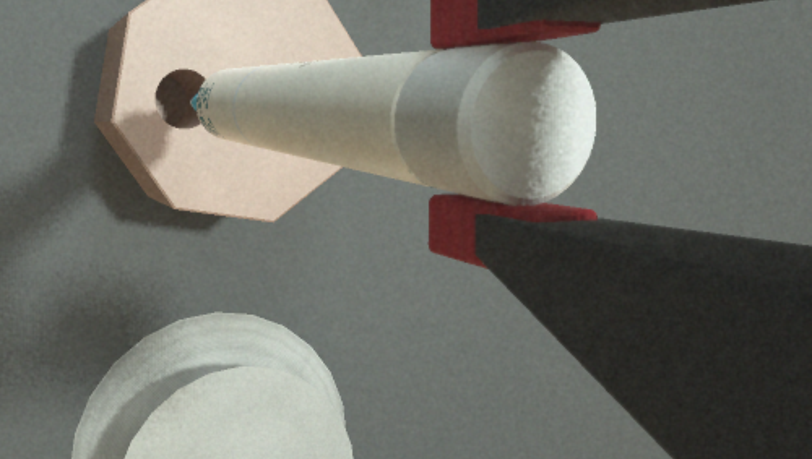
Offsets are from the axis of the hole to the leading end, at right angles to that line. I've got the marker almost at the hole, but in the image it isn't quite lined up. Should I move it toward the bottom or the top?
top
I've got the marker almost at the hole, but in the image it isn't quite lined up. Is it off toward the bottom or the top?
bottom
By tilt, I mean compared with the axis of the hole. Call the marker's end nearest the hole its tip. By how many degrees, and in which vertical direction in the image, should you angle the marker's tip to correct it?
3° down
